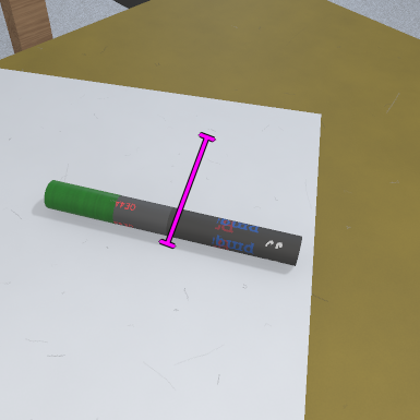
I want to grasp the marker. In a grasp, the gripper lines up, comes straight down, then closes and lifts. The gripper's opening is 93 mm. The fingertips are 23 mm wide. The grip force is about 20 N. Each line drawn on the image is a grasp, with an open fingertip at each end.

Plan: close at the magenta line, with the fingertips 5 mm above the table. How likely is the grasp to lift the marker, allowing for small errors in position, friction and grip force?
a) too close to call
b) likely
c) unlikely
b
